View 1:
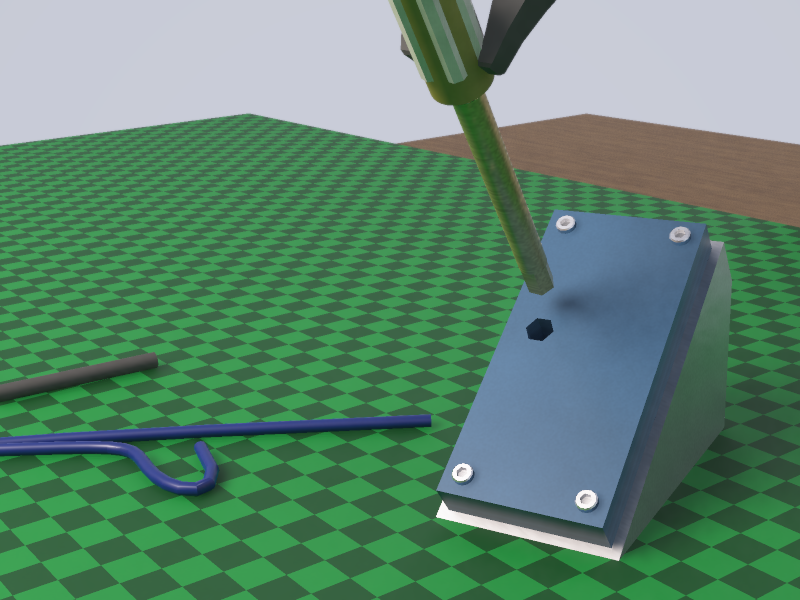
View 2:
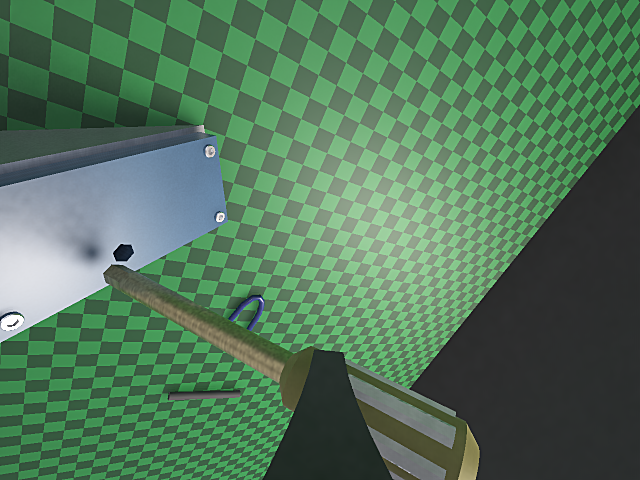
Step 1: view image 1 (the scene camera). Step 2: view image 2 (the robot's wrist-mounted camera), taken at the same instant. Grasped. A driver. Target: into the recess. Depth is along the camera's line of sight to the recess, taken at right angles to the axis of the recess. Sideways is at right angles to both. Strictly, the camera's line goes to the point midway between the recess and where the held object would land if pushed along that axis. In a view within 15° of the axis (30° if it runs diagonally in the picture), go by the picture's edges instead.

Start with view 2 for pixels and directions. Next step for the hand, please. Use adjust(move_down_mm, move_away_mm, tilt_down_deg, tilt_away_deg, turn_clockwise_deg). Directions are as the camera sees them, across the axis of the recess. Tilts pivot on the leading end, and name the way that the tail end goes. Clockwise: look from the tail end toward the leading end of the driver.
adjust(-7.5, 3.7, 3, 1, -6)
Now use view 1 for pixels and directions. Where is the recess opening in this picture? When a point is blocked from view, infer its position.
(539, 329)
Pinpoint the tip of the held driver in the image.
(541, 285)
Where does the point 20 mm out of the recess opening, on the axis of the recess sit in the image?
(520, 283)
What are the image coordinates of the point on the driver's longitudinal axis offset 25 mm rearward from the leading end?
(518, 226)
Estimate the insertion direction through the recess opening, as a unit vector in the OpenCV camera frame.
[0.33, 0.59, 0.73]
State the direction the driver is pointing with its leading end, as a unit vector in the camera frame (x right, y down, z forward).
[0.31, 0.56, 0.76]
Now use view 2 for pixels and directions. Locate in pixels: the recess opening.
(123, 252)
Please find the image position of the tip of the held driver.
(113, 273)
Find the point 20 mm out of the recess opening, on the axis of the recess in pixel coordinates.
(156, 272)
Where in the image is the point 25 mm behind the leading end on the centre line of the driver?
(160, 299)
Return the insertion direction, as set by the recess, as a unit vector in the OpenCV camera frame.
[-0.85, -0.32, 0.42]
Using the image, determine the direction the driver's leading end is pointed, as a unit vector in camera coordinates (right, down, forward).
[-0.87, -0.28, 0.41]
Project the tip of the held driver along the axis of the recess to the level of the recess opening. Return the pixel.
(100, 264)
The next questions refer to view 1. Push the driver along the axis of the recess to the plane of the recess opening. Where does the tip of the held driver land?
(549, 304)
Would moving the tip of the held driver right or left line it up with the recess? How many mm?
4.8 mm left
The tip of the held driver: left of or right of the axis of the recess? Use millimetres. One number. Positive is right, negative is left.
4.8
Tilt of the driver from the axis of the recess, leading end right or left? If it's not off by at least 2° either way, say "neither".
neither
